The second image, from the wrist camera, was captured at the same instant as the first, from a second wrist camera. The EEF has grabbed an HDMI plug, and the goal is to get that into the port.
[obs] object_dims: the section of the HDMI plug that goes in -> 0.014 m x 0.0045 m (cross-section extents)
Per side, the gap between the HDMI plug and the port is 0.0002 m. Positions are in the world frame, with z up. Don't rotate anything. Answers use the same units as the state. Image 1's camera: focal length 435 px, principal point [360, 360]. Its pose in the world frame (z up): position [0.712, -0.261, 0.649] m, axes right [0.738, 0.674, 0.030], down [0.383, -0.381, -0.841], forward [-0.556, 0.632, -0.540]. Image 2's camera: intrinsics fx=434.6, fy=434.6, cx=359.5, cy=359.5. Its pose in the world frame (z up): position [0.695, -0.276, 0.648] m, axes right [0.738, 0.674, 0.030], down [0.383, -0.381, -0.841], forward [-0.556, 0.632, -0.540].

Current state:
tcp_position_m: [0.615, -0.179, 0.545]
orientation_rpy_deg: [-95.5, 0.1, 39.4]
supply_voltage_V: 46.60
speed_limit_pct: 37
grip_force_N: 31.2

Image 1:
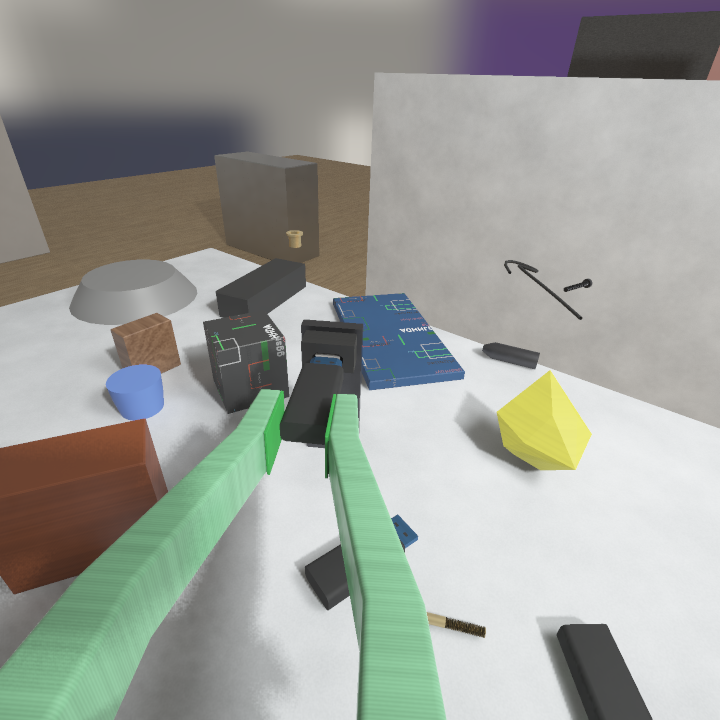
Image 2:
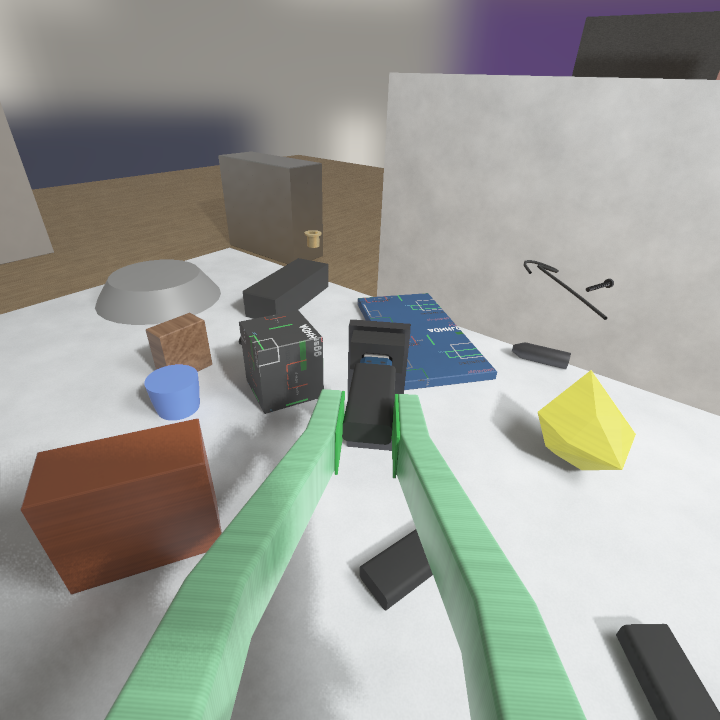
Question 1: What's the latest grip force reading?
31.2 N

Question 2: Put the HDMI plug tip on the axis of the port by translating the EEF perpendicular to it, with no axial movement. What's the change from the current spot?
[0.000, 0.000, 0.000]
